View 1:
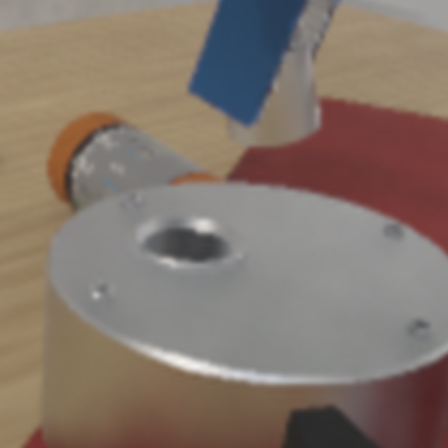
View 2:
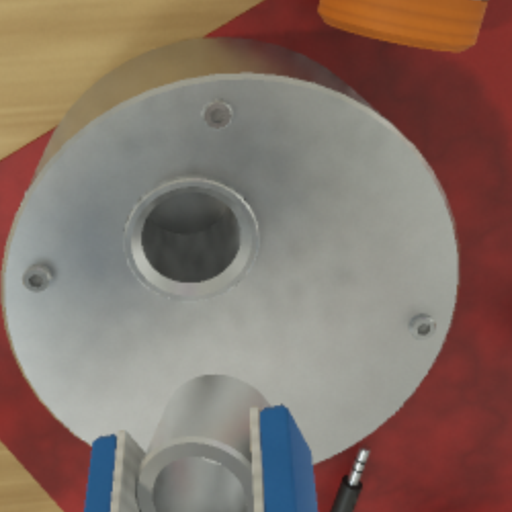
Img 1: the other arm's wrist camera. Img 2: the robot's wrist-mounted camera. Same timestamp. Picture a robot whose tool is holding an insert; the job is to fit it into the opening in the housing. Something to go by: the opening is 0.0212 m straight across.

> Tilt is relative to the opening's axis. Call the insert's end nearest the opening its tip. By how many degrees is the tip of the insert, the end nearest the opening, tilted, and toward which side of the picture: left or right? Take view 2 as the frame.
13° to the right
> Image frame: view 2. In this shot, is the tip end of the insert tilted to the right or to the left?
It's tilted to the right.
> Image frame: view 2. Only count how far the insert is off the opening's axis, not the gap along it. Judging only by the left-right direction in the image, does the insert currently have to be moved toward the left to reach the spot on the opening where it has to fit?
Yes
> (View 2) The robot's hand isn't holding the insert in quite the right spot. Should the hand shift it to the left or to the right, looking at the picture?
It should shift it to the left.
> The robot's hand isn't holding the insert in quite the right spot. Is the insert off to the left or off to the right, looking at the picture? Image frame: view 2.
It's off to the right.
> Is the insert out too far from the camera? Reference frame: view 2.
Yes
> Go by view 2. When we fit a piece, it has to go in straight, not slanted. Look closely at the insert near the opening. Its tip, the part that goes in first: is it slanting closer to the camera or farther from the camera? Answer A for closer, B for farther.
B
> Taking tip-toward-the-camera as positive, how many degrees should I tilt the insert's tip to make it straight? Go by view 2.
9 degrees
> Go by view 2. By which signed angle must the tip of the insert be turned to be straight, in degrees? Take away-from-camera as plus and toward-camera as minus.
-9°
